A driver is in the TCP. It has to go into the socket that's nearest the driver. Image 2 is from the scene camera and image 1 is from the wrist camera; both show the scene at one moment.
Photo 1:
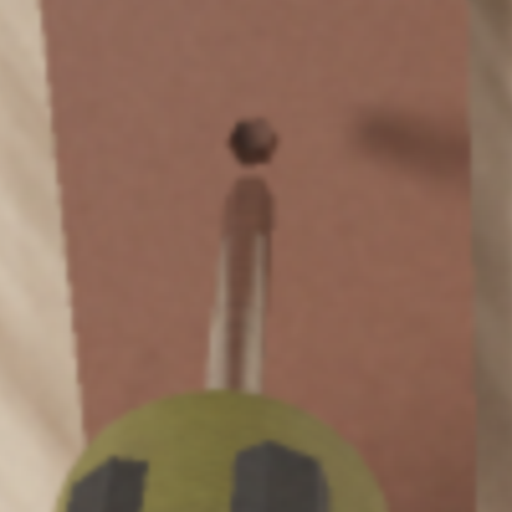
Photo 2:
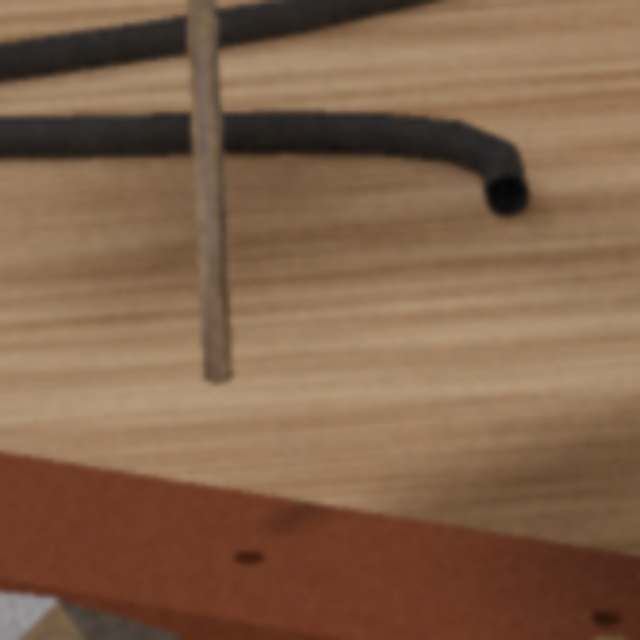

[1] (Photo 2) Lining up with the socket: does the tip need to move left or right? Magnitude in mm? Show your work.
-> Tip at (218, 379), socket at (249, 557)
Gap along the axis ≈ 19.8 mm
Pushed straight in, it lands at (222, 554)
Its miss has a component of 27.3 px left
Scale that way ≈ 9.31 px/mm
Offset = 27.3 / 9.31 = 2.9 mm
Final answer: 2.9 mm right
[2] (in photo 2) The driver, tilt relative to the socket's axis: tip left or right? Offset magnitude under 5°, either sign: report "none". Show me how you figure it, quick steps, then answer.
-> Tip at (218, 379)
30 mm back along its center line: (206, 113)
If it were straight, that would be at (212, 109)
The difference has a component of 6.1 px left
At about 9.53 px/mm, that's 6.1 / 9.53 = 0.6 mm
Its rear end leans asin(0.6 / 30) = 1° that way, so its tip points right
Final answer: none
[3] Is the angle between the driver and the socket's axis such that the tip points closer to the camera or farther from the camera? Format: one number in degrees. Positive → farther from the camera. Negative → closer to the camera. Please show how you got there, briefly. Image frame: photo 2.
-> Tip at (218, 379)
30 mm back along its center line: (206, 113)
If it were straight, that would be at (212, 109)
The difference has a component of 4.0 px closer to the camera
At about 3.14 px/mm, that's 4.0 / 3.14 = 1.3 mm
Its rear end leans asin(1.3 / 30) = 2° that way, so its tip points farther from the camera
Final answer: 2
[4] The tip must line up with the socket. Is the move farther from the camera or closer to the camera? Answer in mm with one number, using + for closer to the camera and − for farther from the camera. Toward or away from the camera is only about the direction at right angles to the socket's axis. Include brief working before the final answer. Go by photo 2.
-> Photo 2: tip at (218, 379), socket at (249, 557)
Photo 1: tip at (249, 197), socket at (253, 142)
Let g be the gap along the axis, d the offset away from photo 2's camera, and s the offset to the right in photo 2
s ≈ -2.9 mm
In photo 2 it looks 18.3 mm out along the axis: 0.9 g + 0.43 d = 18.3
In photo 1 it looks -0.4 mm across the axis (right is positive): 0.91 d + 0.4 s = -0.4
Solving: g = 19.9 mm, d = 0.8 mm
Final answer: 0.8
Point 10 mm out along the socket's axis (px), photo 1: (256, 190)
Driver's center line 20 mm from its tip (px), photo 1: (240, 315)
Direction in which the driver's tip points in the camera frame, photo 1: [0.04, -0.56, 0.83]
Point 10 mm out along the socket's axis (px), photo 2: (247, 469)
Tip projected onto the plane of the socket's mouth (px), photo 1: (244, 100)
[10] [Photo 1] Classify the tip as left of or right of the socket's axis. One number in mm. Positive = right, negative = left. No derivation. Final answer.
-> -0.5
